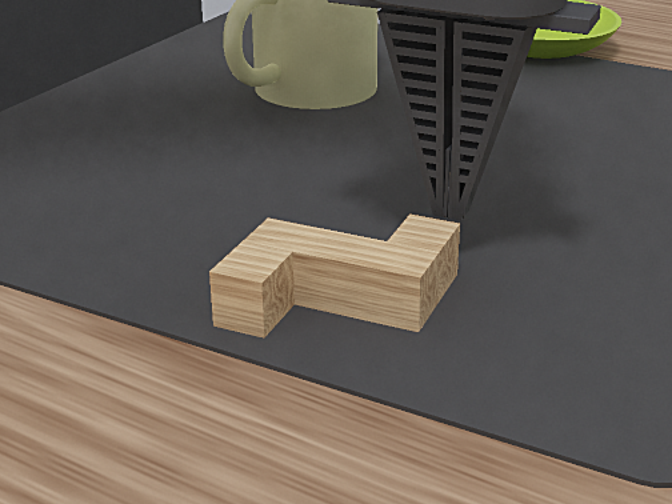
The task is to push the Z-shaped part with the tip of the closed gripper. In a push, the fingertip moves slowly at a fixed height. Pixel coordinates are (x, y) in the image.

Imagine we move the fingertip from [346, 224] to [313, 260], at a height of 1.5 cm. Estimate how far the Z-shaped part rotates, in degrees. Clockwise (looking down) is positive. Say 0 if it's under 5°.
-11
